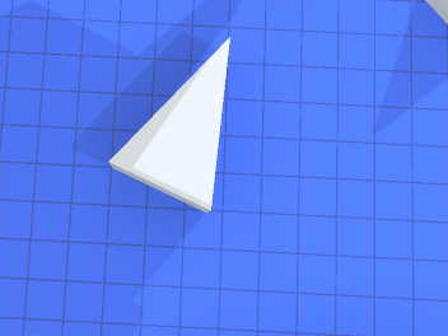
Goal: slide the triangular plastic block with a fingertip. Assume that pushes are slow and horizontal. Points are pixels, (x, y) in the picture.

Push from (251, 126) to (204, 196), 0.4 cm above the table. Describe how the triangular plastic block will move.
It slides, and turns clockwise by about 15° (seen from above).
